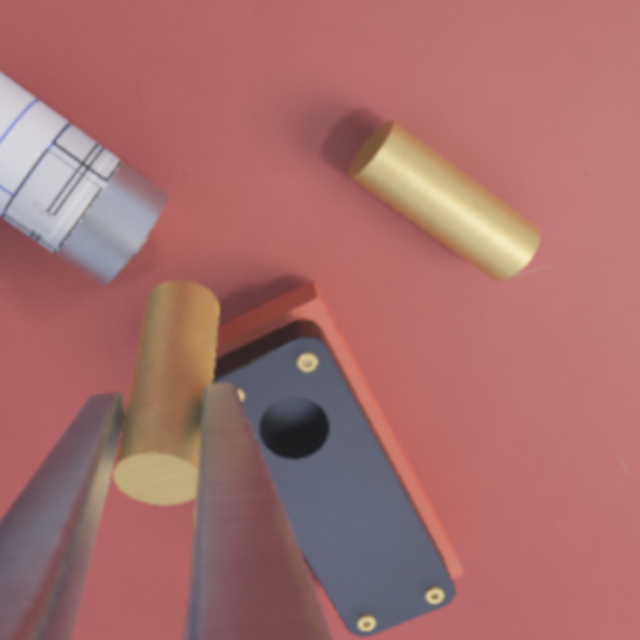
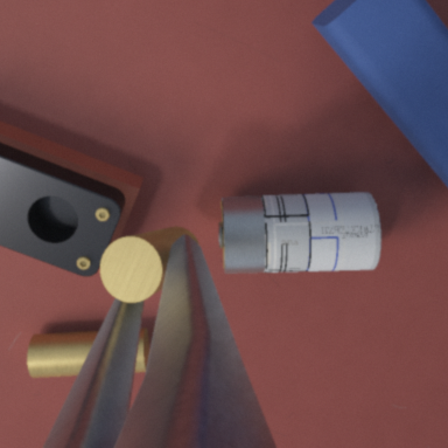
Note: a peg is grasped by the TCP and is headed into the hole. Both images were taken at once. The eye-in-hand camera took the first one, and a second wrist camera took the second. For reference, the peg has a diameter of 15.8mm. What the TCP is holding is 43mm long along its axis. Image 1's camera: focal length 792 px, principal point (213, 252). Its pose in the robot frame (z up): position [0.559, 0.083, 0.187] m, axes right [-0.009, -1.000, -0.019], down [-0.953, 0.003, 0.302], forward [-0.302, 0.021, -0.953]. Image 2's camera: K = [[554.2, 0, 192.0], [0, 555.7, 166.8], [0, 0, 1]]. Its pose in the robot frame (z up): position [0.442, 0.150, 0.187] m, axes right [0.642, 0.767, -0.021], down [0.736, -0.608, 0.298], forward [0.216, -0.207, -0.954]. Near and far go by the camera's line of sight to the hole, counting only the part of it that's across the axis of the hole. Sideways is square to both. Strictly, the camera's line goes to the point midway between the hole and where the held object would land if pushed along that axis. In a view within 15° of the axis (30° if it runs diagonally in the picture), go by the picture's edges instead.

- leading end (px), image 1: (182, 307)
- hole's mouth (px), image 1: (294, 428)
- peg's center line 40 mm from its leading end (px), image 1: (160, 464)
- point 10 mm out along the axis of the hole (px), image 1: (297, 451)
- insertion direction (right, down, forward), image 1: [0.02, -0.30, 0.95]
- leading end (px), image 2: (176, 251)
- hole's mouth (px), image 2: (52, 219)
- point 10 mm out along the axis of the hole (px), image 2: (44, 232)
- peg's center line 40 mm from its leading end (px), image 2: (134, 267)
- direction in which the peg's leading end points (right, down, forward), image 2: [0.23, 0.05, 0.97]
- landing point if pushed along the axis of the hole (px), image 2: (176, 245)
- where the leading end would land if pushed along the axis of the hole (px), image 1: (183, 299)

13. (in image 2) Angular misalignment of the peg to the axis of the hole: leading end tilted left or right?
right

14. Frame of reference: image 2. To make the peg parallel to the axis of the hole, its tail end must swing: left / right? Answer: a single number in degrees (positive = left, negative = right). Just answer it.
-18

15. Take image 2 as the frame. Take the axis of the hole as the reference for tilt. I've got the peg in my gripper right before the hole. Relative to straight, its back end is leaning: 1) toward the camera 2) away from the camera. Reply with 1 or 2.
1

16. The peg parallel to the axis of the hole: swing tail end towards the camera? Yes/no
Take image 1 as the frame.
yes

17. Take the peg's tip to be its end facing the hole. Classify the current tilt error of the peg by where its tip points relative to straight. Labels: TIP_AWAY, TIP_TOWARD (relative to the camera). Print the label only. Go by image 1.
TIP_TOWARD
